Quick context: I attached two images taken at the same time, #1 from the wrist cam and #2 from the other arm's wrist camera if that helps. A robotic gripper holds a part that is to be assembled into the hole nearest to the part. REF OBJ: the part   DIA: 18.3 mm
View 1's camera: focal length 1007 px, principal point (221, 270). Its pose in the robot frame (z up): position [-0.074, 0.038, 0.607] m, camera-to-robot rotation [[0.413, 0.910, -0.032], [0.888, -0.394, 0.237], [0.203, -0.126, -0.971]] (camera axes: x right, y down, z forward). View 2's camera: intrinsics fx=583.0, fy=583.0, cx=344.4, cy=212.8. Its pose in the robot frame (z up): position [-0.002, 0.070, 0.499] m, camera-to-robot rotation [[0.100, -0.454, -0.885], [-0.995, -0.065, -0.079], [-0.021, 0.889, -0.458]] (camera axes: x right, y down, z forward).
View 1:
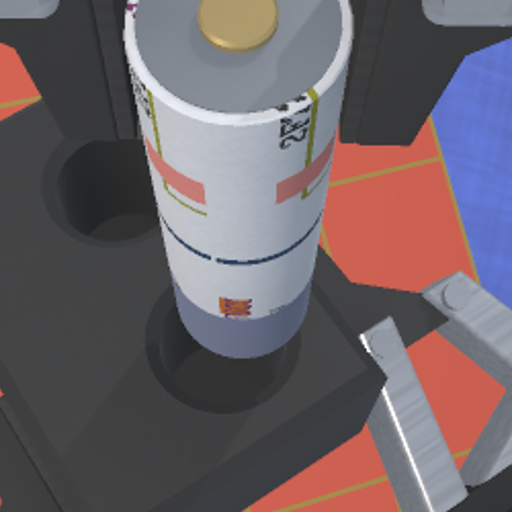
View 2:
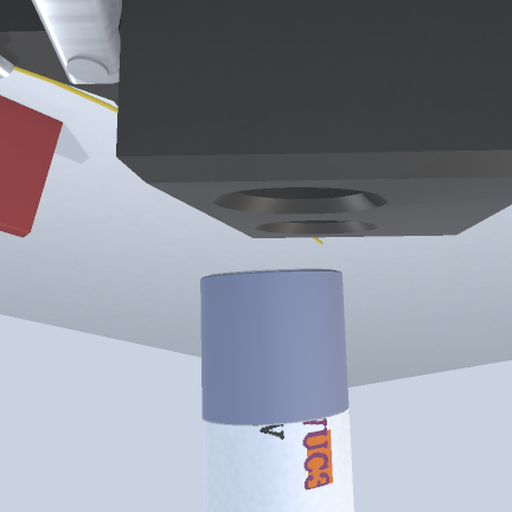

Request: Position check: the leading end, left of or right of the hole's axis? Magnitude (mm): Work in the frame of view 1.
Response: Right, 2.7 mm
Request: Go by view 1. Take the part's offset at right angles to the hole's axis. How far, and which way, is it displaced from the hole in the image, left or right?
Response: 2.7 mm right
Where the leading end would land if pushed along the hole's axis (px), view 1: (241, 318)
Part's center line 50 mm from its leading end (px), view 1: (239, 116)
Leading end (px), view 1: (242, 295)
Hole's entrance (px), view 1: (222, 337)
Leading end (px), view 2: (272, 273)
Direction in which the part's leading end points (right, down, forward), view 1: [0.02, 0.36, 0.93]
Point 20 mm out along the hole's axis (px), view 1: (222, 285)
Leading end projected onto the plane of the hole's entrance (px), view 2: (272, 204)
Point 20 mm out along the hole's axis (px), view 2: (301, 359)
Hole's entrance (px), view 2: (301, 202)
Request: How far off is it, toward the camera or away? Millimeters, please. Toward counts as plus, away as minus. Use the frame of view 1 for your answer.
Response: -3.0 mm
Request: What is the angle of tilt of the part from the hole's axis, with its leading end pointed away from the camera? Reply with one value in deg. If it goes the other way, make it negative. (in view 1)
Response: 2
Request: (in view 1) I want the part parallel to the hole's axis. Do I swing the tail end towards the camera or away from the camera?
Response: Away
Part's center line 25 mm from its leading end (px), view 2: (278, 475)
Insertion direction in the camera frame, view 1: [0.01, 0.39, 0.92]
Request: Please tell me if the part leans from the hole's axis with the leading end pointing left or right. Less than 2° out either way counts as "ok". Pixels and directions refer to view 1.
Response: ok
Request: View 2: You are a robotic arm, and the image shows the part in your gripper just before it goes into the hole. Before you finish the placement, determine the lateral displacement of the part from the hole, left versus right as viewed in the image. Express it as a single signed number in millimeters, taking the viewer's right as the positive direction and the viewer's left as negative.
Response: -3.8 mm
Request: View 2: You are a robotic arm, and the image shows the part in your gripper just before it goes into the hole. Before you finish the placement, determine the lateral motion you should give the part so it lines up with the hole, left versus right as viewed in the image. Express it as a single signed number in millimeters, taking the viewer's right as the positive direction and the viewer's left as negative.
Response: +3.8 mm
